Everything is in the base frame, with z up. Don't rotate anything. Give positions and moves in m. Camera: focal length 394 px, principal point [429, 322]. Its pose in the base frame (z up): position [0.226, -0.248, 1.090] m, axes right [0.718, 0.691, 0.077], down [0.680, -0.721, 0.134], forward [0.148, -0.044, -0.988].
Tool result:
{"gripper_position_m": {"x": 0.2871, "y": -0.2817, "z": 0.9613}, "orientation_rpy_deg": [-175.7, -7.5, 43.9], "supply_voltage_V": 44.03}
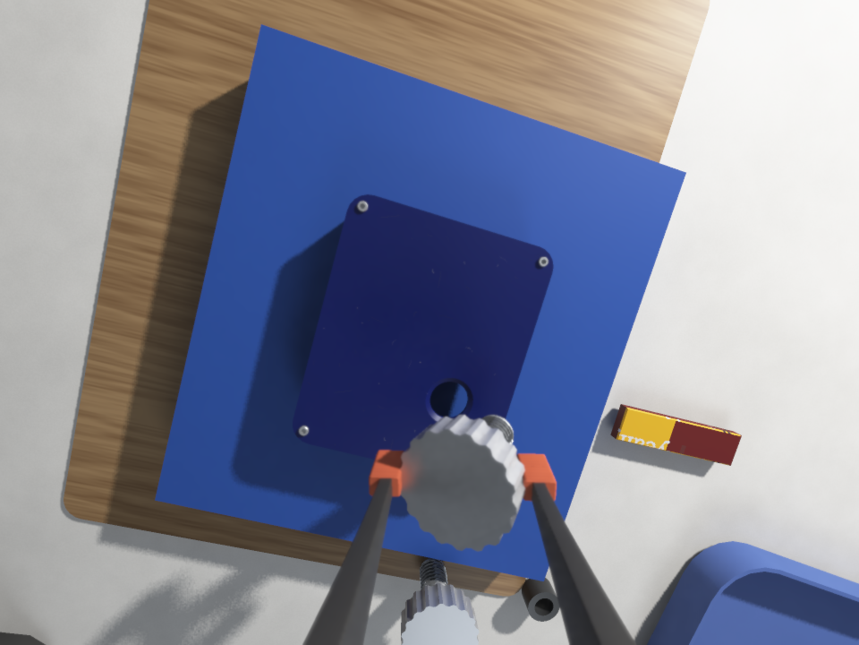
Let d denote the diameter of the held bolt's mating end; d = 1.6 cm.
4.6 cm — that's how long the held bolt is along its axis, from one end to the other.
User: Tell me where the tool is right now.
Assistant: {"x": 0.2871, "y": -0.2817, "z": 0.9613}

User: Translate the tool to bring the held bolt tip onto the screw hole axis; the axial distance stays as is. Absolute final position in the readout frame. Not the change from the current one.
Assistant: {"x": 0.2680, "y": -0.2867, "z": 0.9613}
